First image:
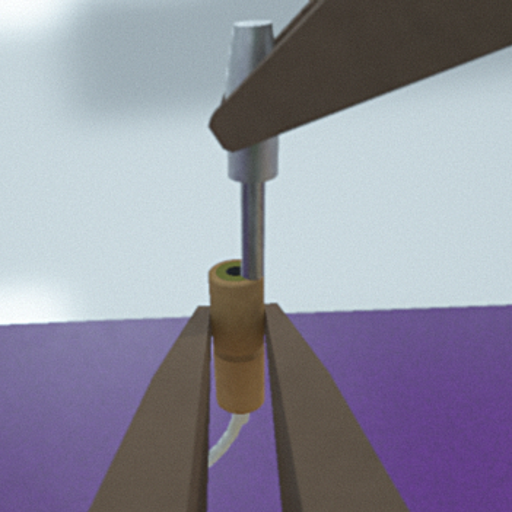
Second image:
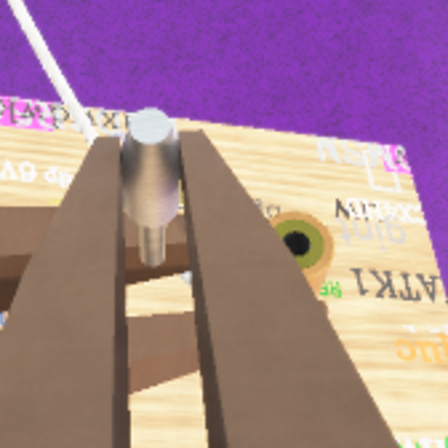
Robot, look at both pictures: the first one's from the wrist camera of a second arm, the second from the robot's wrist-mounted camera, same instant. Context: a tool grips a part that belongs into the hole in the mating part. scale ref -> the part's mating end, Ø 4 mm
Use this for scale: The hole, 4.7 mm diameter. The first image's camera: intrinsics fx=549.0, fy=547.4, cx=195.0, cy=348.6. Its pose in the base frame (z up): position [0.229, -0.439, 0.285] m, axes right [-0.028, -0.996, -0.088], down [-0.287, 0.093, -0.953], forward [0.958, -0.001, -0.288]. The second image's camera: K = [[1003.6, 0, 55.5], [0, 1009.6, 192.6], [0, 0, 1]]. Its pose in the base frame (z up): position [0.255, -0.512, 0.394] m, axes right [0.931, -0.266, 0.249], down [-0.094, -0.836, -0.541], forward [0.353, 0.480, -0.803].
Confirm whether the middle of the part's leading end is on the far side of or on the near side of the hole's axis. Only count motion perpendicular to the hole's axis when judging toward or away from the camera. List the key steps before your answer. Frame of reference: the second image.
The second image: tip at (152, 256), hole at (296, 244)
The first image: tip at (253, 276), hole at (236, 271)
Let g be the gap along the axis, d the offset away from the second image's camera, and s the offset to the right in the second image
s ≈ -22.0 mm
In the second image it looks -8.1 mm out along the axis: 0.45 g + 0.88 d + 0.13 s = -8.1
In the first image it looks -1.1 mm out along the axis: 0.88 g + 0.19 d + 0.44 s = -1.1
Solving: g = 12.4 mm, d = -12.3 mm
Answer: near side
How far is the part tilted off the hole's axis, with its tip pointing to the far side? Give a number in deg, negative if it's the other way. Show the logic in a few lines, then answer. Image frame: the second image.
If it were straight, the part would be seen about 25° from end-on
It's seen about 24° from end-on
Its back end leans 25 - 24 = 1° to the near side, so its tip points to the far side
Answer: 1
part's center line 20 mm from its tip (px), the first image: (252, 161)
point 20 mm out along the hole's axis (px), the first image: (233, 183)
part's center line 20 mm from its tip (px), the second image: (151, 195)
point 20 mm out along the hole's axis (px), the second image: (313, 185)
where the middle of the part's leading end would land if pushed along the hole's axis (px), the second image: (152, 288)
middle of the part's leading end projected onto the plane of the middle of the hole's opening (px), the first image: (253, 335)
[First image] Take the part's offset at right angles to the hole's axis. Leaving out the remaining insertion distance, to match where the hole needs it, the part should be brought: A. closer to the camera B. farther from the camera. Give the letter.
B
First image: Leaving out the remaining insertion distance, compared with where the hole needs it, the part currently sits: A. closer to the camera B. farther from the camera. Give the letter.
A
